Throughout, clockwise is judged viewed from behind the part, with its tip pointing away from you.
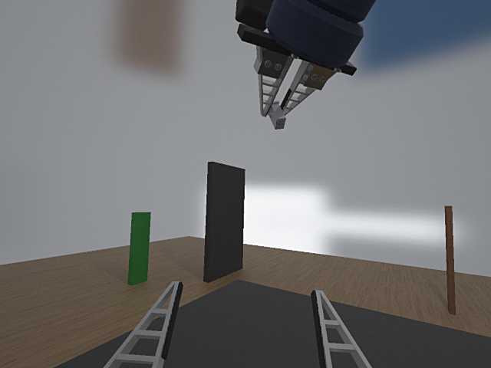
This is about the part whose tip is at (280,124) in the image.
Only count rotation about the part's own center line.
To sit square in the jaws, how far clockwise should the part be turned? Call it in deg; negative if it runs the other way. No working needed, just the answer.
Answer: -17
